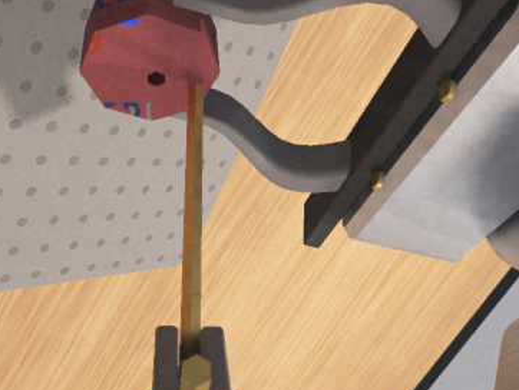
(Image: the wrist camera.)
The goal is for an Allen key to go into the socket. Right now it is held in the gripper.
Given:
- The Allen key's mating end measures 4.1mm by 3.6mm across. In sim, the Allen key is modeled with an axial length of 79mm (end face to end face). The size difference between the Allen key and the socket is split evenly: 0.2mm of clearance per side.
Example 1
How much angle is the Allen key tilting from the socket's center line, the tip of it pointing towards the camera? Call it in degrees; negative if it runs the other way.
1
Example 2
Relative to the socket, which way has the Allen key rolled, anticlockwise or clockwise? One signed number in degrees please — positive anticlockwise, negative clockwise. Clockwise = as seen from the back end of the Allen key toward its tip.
-1
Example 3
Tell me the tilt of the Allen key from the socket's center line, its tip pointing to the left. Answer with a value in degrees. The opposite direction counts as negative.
-3
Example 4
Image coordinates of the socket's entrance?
(156, 79)
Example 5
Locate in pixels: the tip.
(195, 88)
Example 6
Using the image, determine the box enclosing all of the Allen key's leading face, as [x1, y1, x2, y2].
[187, 82, 203, 94]
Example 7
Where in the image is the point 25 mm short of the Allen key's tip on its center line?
(193, 172)
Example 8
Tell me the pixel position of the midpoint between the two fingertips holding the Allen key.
(188, 347)
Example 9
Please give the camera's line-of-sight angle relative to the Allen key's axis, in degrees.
44 degrees
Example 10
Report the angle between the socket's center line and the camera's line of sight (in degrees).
43 degrees
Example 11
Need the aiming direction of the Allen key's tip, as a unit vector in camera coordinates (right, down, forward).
[0.01, -0.81, 0.58]
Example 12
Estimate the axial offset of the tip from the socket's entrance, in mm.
2.3 mm
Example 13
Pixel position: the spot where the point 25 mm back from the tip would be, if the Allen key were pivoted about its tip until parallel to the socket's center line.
(199, 171)
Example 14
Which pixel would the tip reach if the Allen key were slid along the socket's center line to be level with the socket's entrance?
(195, 81)
